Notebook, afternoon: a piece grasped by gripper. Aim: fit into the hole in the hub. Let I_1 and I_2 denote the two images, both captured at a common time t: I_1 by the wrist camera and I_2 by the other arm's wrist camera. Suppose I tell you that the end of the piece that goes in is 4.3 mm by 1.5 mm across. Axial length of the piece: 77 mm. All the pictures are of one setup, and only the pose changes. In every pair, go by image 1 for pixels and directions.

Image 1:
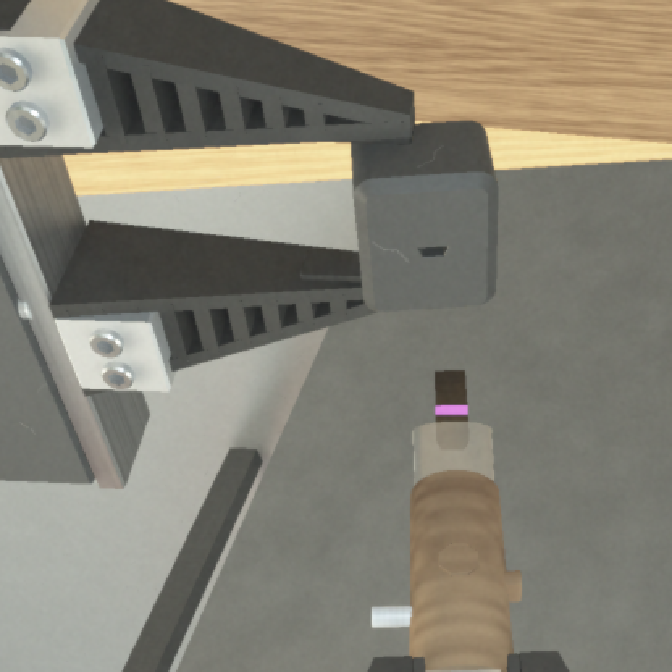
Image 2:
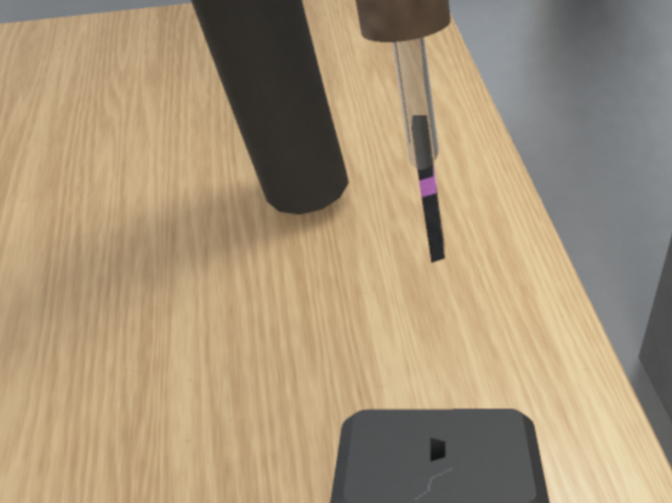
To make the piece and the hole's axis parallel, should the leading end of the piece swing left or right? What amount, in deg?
Left, 3 degrees
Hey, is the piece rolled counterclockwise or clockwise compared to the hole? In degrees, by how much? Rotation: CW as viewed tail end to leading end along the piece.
Clockwise, 1 degree
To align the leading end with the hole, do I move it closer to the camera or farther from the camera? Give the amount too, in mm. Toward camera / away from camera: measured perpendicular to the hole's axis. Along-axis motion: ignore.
0.0 mm
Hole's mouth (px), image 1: x=433, y=252
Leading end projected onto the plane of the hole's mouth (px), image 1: x=433, y=252

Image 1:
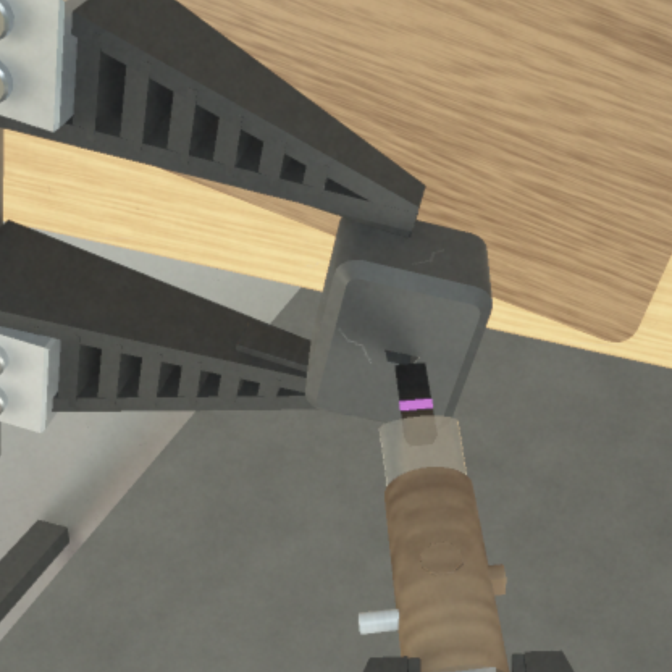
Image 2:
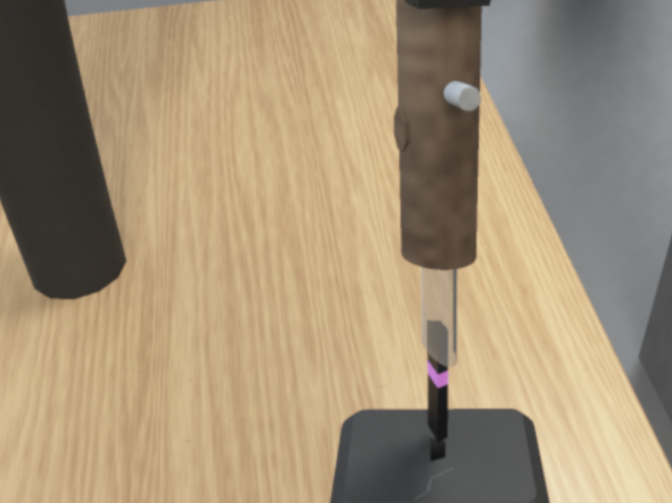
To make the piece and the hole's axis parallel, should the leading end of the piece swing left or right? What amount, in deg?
Right, 6 degrees
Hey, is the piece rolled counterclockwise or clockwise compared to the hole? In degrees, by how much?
Counterclockwise, 17 degrees
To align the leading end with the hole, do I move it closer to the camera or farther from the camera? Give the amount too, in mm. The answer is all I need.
Closer, 0.4 mm
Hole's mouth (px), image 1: x=400, y=359
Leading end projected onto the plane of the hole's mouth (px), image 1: x=410, y=361

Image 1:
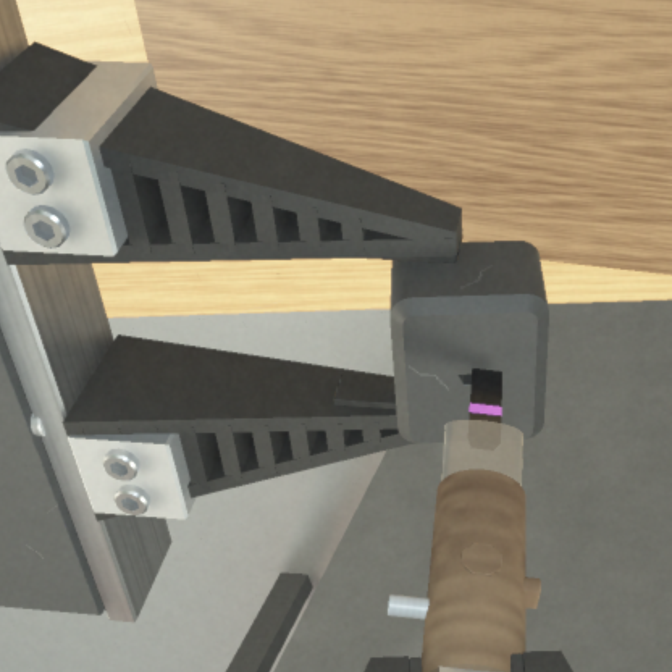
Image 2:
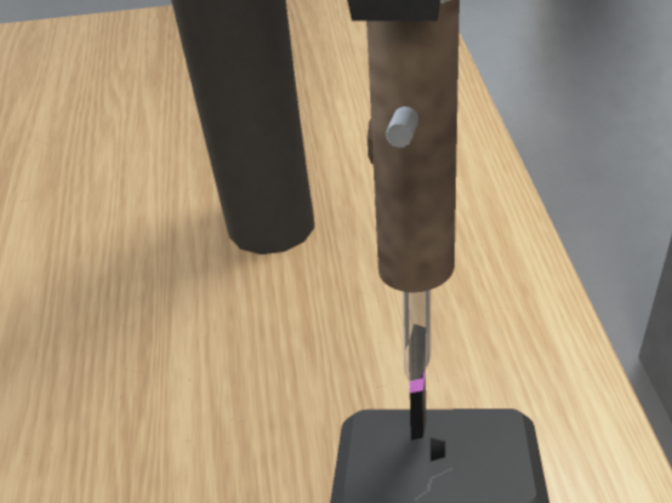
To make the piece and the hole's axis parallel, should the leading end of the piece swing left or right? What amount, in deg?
Left, 5 degrees
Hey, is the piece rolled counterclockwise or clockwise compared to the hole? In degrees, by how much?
Clockwise, 7 degrees
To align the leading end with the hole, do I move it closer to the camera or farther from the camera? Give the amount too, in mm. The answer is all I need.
Farther, 2.3 mm
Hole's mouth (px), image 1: x=475, y=379
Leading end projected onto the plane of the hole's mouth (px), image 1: x=486, y=365

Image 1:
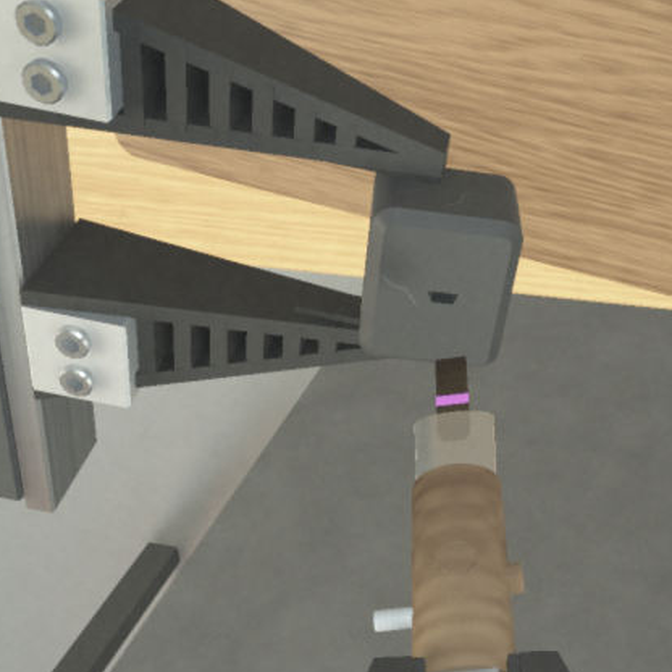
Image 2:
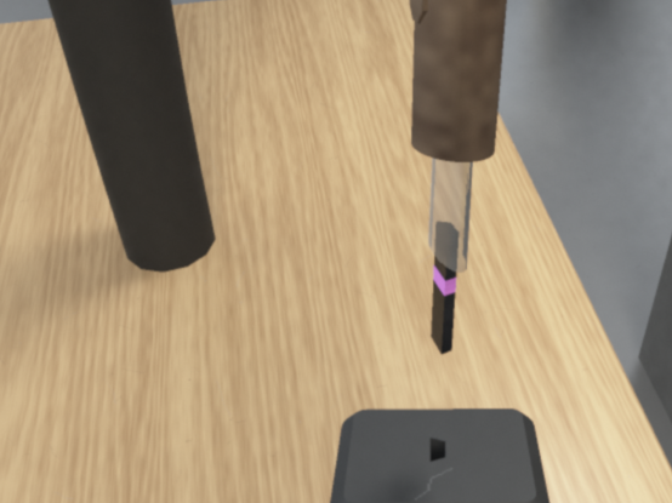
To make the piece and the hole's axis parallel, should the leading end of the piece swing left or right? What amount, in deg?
0 degrees
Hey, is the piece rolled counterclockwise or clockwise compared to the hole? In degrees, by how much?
Counterclockwise, 16 degrees
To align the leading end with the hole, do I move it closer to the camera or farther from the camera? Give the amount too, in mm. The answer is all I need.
Closer, 0.6 mm
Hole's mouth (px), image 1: x=442, y=298
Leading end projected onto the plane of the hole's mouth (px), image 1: x=448, y=301

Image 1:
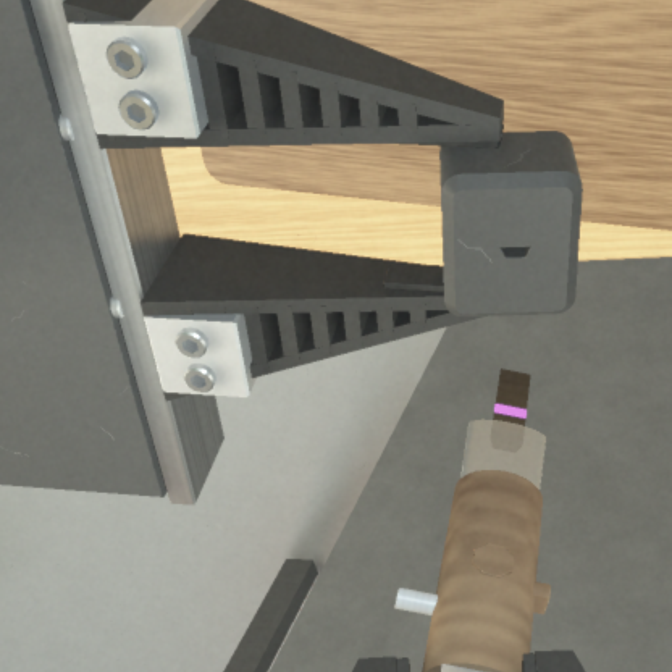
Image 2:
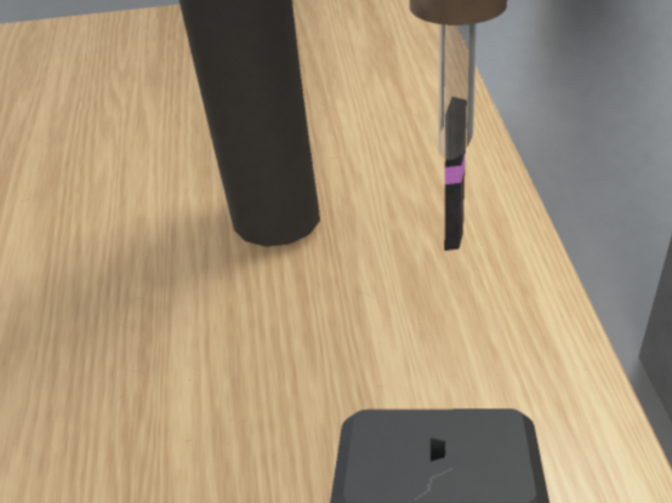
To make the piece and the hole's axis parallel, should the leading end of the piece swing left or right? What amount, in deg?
Left, 9 degrees
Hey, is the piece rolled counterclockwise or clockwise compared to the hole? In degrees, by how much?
Clockwise, 10 degrees
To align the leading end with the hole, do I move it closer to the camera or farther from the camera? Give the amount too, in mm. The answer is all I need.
Closer, 1.4 mm
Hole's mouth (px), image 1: x=515, y=252
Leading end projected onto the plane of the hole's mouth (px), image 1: x=501, y=262
